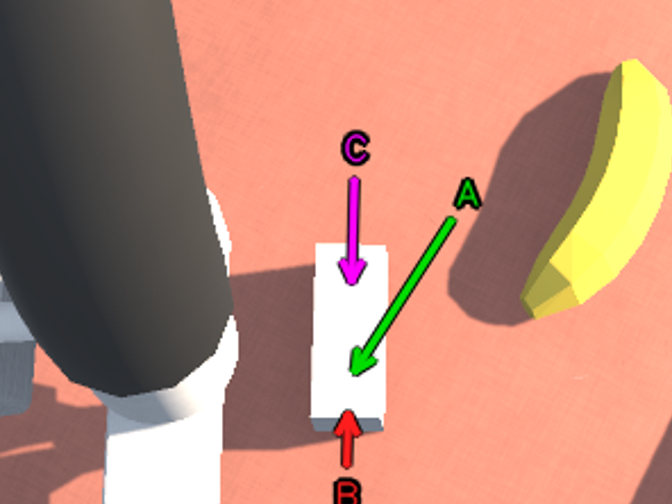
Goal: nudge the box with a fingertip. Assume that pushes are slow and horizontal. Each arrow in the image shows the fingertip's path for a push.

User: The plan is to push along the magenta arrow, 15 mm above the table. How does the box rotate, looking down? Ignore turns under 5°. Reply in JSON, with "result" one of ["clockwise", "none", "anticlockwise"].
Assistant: {"result": "none"}

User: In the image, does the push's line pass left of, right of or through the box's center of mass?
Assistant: Through it

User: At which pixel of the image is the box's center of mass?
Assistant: (350, 338)
